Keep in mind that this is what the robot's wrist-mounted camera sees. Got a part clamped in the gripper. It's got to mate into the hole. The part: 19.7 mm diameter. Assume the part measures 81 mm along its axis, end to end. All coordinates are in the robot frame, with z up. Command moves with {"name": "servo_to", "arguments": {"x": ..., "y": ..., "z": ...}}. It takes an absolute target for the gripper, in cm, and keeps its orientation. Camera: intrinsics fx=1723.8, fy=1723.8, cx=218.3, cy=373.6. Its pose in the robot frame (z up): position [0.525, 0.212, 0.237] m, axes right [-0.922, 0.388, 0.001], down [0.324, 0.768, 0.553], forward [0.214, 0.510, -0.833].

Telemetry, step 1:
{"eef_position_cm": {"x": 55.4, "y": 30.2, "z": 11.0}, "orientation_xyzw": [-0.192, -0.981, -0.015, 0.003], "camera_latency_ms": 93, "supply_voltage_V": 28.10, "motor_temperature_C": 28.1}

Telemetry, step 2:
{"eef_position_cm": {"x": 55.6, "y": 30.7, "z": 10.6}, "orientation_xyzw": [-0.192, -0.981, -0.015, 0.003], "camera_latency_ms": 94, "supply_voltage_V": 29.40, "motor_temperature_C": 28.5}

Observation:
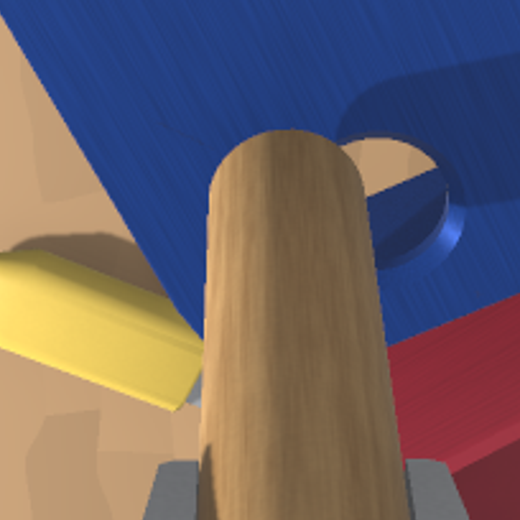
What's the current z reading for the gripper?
10.6
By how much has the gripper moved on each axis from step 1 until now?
{"x": 0.2, "y": 0.5, "z": -0.4}
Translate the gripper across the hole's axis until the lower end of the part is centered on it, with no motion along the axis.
{"name": "servo_to", "arguments": {"x": 54.7, "y": 31.8, "z": 10.6}}
